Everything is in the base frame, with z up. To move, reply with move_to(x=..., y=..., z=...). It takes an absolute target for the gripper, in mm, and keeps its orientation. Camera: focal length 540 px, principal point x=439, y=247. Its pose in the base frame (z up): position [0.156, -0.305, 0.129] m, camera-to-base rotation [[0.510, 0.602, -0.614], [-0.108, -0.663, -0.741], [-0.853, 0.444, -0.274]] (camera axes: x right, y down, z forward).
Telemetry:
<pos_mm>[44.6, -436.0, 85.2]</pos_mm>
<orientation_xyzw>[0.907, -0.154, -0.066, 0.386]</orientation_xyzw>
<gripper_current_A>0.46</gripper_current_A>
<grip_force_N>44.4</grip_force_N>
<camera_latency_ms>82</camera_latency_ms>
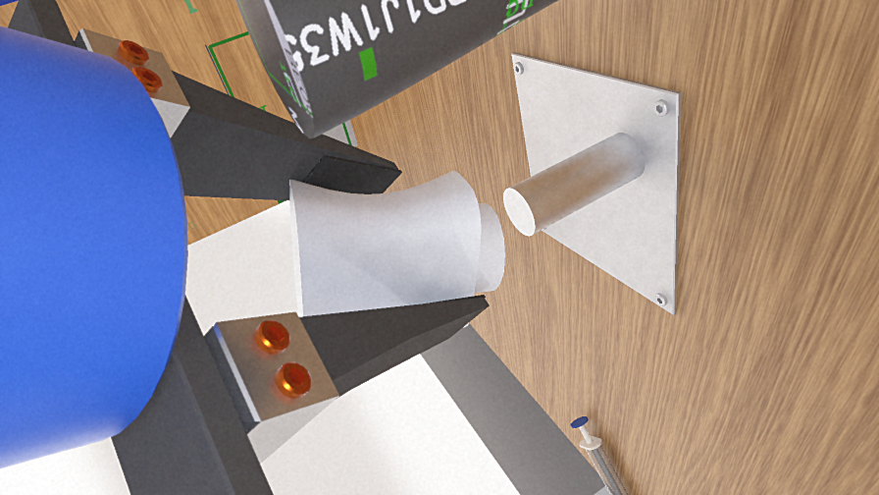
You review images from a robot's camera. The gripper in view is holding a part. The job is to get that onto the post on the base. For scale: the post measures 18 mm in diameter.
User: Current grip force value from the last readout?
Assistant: 44.4 N

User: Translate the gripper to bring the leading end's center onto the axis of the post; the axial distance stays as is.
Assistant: move_to(x=38.7, y=-435.0, z=85.2)

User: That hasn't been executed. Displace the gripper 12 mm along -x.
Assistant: move_to(x=32.6, y=-436.0, z=85.2)
